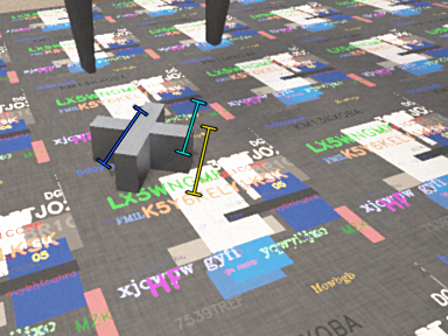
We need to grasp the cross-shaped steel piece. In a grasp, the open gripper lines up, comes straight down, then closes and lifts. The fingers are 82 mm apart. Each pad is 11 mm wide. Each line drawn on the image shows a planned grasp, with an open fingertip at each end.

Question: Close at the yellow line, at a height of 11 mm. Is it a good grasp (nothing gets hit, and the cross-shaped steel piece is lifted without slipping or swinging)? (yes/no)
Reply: no
